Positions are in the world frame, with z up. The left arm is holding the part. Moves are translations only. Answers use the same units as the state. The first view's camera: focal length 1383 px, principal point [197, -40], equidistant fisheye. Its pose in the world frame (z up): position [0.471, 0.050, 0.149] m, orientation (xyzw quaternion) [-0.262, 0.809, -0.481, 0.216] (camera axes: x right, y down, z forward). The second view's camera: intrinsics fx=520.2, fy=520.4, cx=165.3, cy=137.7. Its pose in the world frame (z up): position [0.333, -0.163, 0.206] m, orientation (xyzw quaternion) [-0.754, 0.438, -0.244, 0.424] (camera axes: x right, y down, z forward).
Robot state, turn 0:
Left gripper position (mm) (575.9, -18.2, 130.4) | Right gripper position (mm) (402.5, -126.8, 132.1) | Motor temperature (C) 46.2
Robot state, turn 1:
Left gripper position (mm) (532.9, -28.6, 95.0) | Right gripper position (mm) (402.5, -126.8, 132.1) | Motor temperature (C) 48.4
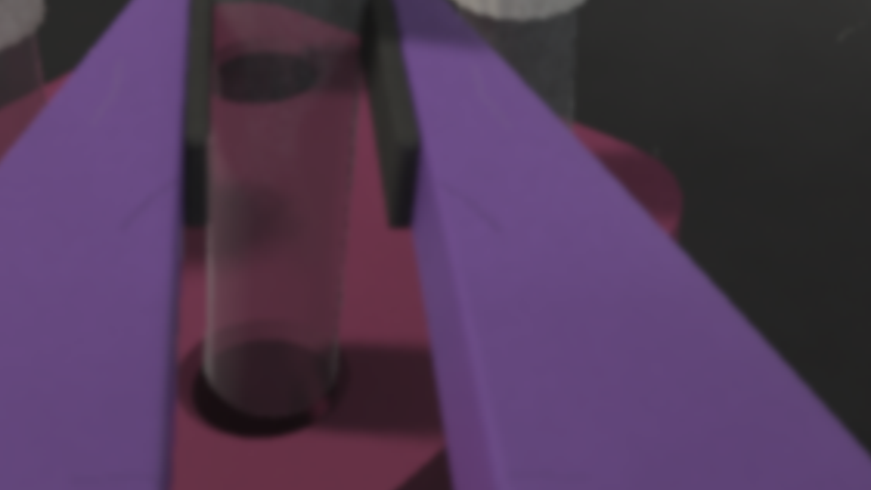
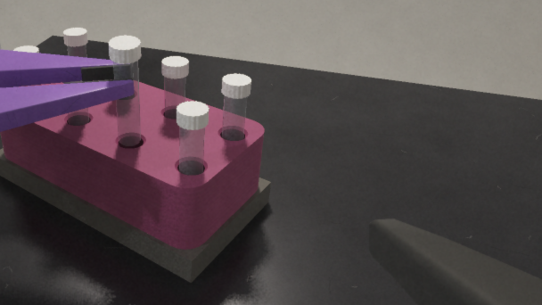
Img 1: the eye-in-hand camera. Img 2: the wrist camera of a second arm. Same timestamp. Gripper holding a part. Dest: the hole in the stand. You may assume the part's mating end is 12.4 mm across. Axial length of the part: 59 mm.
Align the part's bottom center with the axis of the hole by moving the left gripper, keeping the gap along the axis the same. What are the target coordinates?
(533.9, -28.6, 95.0)
